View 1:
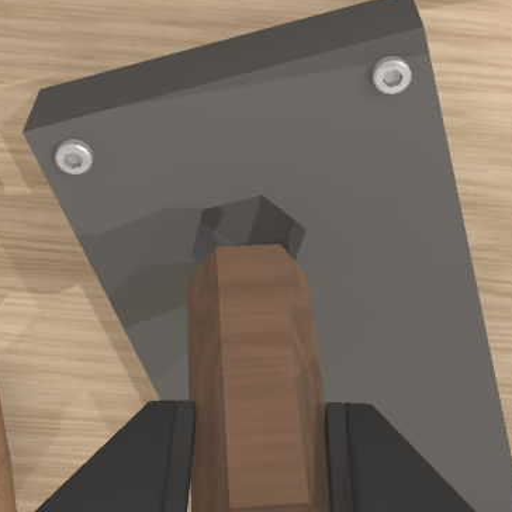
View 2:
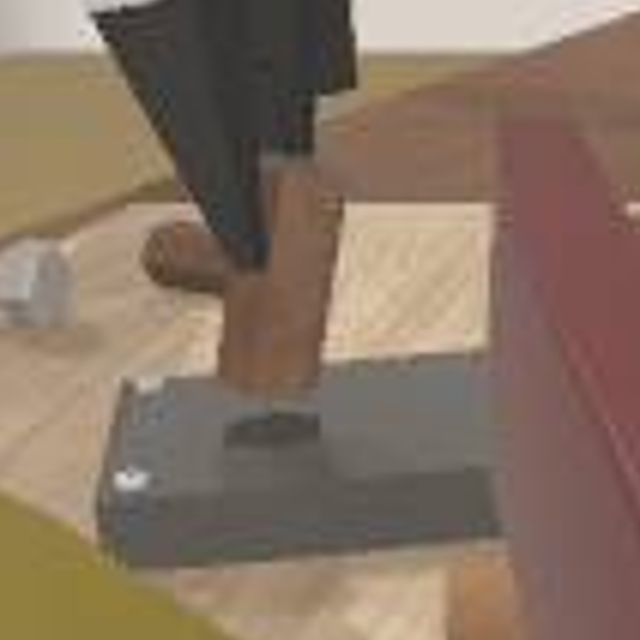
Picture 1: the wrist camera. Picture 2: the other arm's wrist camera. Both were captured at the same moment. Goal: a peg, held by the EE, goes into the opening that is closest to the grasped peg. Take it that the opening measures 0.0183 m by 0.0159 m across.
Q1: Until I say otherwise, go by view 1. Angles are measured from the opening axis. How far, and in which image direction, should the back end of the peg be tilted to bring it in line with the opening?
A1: 3.9° to the left
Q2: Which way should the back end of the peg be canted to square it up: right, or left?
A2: It should be canted left.
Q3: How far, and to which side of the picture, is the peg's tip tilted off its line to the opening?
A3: 3.9° to the left
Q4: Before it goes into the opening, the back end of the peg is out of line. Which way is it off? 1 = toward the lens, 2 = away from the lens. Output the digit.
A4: 2
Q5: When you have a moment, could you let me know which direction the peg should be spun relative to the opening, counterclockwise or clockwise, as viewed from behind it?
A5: Counterclockwise
